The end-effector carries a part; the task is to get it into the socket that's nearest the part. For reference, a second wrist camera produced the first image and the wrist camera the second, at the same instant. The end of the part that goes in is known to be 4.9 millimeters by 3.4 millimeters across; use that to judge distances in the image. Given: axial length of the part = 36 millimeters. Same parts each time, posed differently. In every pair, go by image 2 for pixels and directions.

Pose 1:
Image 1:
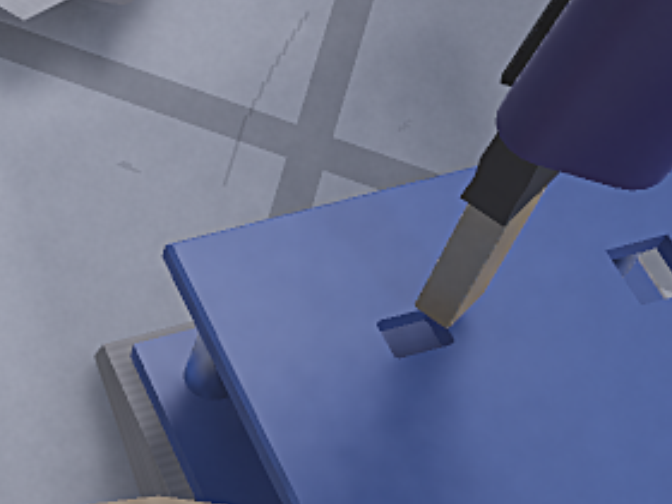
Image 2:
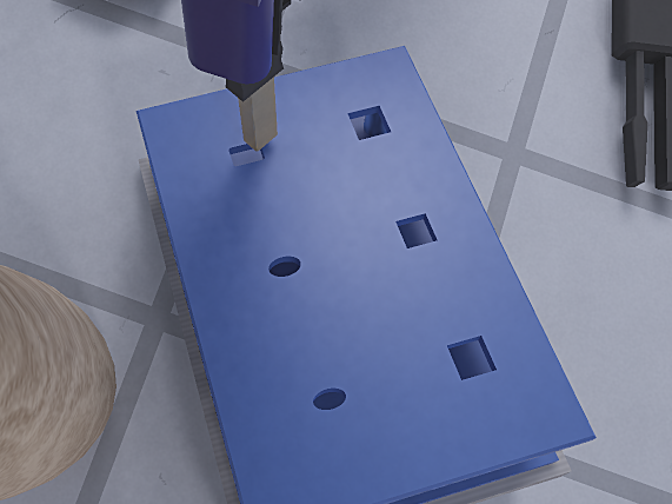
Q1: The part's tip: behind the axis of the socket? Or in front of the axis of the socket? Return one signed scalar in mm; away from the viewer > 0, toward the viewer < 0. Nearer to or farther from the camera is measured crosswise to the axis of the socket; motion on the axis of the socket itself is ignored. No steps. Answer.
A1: 1.8
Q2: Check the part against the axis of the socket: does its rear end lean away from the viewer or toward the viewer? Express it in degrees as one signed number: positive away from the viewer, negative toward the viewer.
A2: -1
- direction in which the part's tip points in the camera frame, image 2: [0.07, 0.44, 0.90]
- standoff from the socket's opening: 1.8 mm

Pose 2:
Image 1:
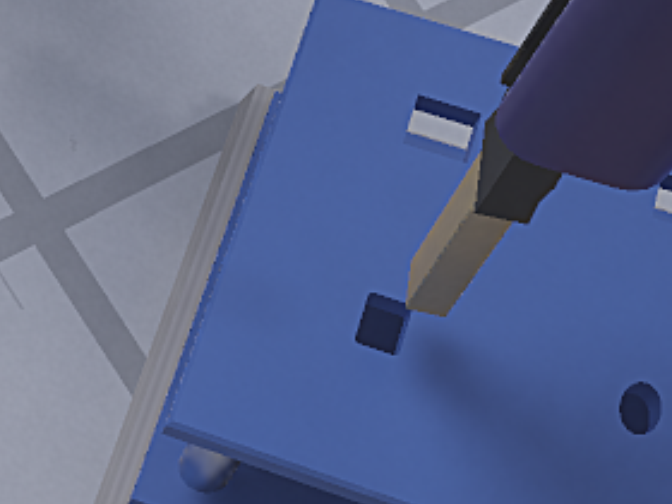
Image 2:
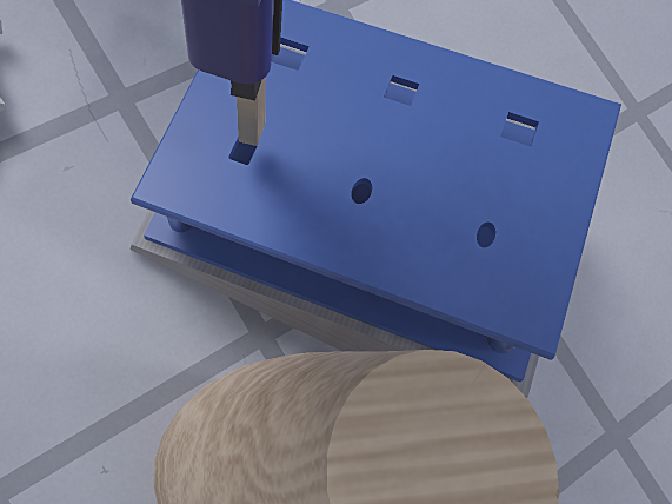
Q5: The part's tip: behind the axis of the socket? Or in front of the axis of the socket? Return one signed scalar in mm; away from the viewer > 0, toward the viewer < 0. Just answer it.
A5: -0.3
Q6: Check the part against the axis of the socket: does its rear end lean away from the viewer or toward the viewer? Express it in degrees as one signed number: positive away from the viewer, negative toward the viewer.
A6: 1
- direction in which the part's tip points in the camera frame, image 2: [0.02, 0.41, 0.91]
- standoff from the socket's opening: 6.1 mm
